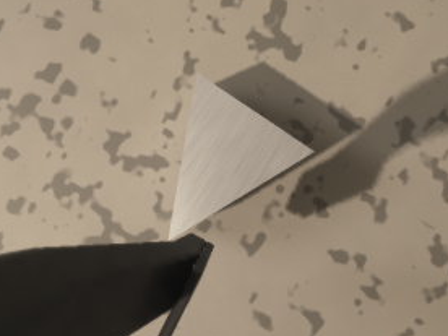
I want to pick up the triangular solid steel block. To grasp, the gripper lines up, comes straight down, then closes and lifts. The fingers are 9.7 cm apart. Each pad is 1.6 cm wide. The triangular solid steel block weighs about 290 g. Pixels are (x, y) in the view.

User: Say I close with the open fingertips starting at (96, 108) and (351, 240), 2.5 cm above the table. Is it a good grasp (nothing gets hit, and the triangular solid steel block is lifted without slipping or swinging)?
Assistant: Yes.
